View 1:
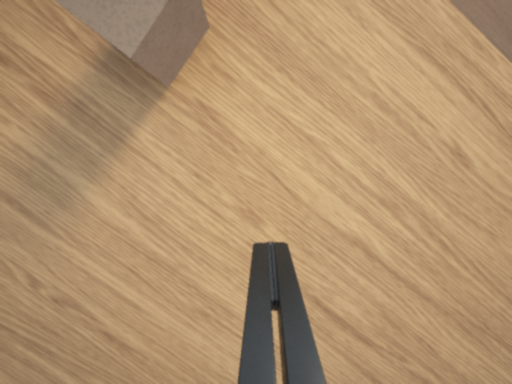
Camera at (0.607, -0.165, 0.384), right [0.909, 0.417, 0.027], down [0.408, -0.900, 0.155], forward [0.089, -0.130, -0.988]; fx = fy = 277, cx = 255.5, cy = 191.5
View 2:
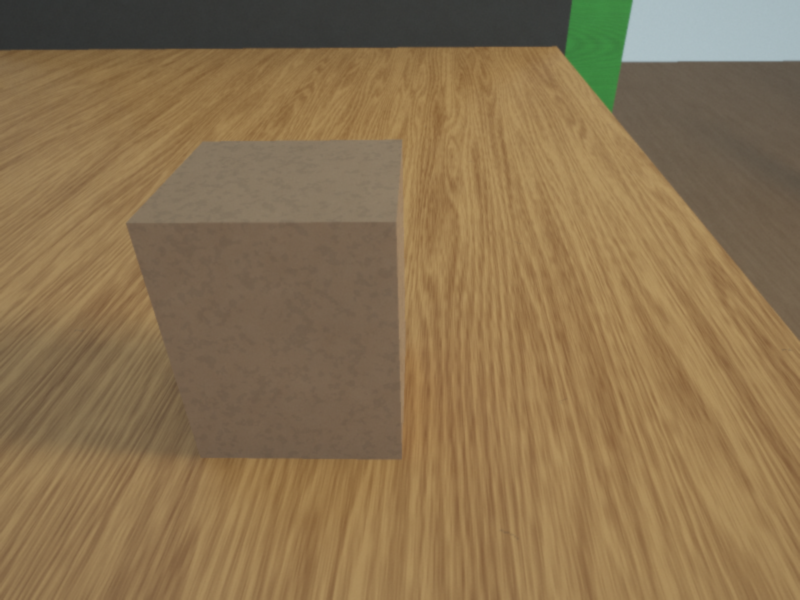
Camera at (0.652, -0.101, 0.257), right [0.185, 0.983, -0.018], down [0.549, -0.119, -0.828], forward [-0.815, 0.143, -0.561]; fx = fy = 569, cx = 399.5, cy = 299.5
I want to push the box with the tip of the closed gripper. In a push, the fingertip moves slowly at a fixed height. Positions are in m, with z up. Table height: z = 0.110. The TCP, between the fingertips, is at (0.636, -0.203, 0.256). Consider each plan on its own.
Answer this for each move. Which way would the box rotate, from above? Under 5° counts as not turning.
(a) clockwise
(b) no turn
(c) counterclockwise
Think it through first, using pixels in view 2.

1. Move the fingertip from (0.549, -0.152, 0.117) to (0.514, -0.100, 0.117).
Center of mass: (301, 298)
Path: (152, 537) to (333, 418)
Looking along the push, its line passes 0.021 m right of the center of mass.
Pushing on the right turns it counterclockwise.
Answer: c

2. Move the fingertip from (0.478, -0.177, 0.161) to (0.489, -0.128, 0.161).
Center of mass: (301, 298)
Path: (75, 276) to (227, 276)
The line of the push goes through the center of mass.
That leaves almost no lever to turn it.
Answer: b

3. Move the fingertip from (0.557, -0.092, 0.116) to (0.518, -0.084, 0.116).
Center of mass: (301, 298)
Path: (375, 529) to (382, 421)
Looking along the push, its line passes 0.026 m right of the center of mass.
Pushing on the right turns it counterclockwise.
Answer: c

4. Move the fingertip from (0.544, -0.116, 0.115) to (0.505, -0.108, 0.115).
Center of mass: (301, 298)
Path: (286, 505) to (308, 406)
The line of the push goes through the center of mass.
That leaves almost no lever to turn it.
Answer: b

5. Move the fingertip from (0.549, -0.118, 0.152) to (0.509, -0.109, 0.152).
Center of mass: (301, 298)
Path: (261, 429) to (291, 329)
The line of the push goes through the center of mass.
That leaves almost no lever to turn it.
Answer: b
